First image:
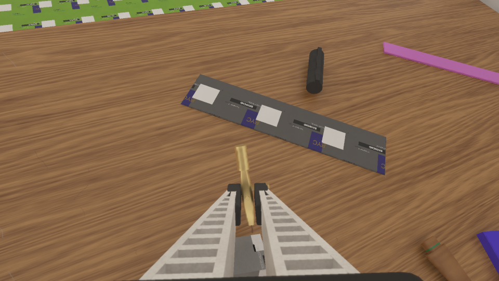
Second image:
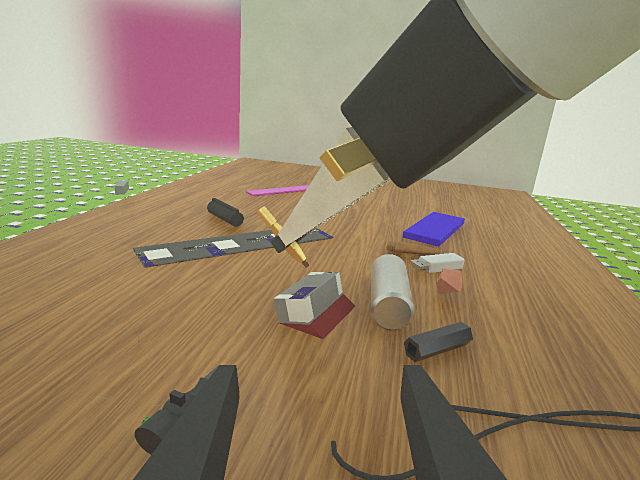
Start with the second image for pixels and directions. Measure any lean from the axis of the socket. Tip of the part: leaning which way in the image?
Right

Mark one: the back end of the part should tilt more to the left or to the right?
right

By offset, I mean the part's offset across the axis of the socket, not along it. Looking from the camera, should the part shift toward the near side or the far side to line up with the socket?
Near side

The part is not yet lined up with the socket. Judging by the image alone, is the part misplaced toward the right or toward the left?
Toward the left

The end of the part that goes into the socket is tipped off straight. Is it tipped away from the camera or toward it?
toward
